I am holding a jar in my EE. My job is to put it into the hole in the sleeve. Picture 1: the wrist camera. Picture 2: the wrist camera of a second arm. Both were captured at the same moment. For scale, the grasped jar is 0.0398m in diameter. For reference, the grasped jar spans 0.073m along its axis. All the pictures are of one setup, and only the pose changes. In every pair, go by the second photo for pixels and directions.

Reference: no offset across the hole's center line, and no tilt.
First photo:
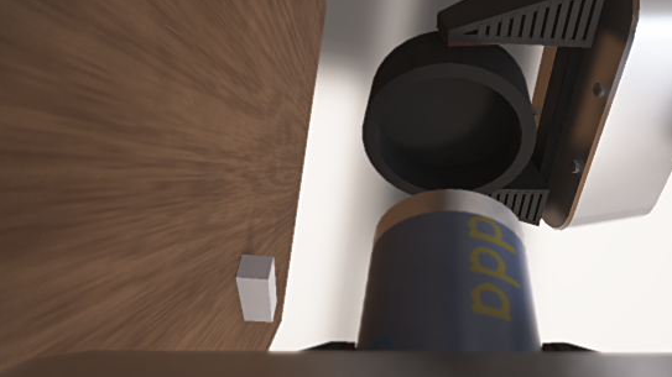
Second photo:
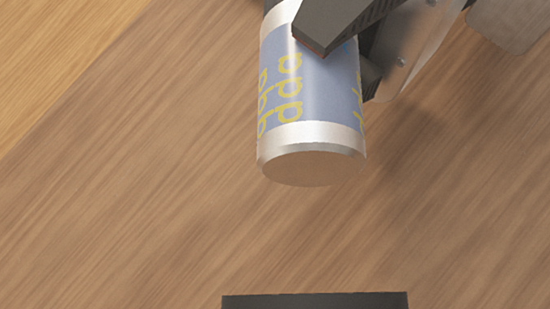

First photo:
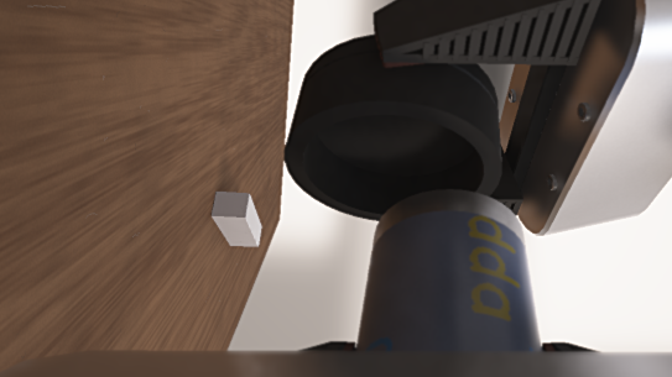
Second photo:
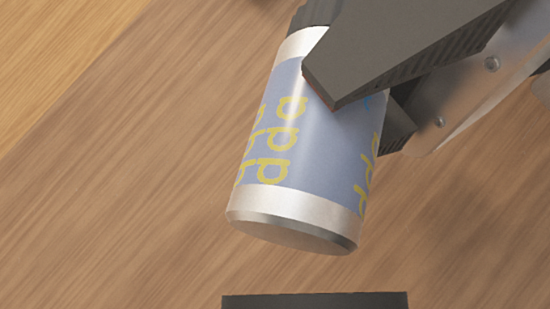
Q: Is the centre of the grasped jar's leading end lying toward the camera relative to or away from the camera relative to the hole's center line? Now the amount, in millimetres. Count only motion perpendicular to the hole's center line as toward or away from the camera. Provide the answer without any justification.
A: toward, 15.5 mm
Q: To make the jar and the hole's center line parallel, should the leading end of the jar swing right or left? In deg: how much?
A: right, 15 degrees
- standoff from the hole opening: 15.3 mm
